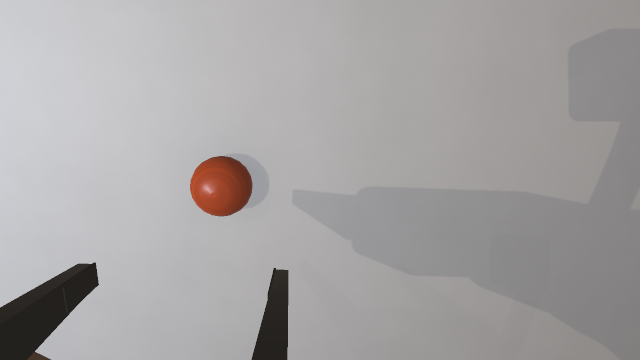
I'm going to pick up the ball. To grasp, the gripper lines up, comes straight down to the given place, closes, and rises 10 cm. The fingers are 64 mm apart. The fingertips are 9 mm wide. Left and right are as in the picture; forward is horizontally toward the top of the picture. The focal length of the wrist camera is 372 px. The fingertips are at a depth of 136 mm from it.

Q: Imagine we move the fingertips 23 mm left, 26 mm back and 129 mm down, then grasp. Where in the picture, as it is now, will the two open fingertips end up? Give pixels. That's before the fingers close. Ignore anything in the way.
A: (174, 214) and (264, 217)

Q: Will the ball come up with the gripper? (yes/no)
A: no
